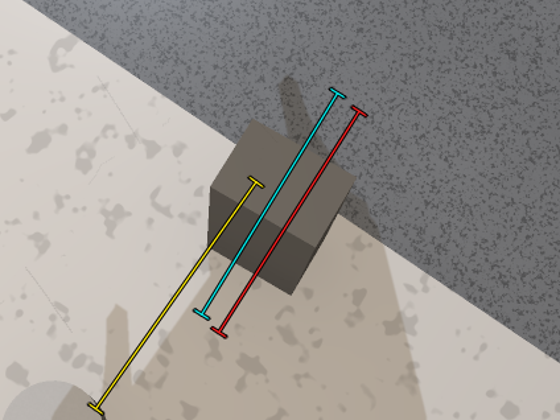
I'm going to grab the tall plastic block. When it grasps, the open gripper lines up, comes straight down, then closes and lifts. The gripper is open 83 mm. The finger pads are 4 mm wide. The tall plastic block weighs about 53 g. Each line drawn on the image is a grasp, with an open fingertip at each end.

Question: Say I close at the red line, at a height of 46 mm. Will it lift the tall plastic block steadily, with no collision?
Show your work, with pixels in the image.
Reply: Open fingertips: (218, 332) and (359, 111)
Way in: clear.
The fingers overlap it by 27 mm from their tips.
Width at the pads: 23 mm
Once gripped, the pads press on it head-on.
Weight: about 53 g
Center of mass: (273, 215), 6 mm horizontally from the middle of where it's gripped
The pads can hold that.
Answer: Yes.
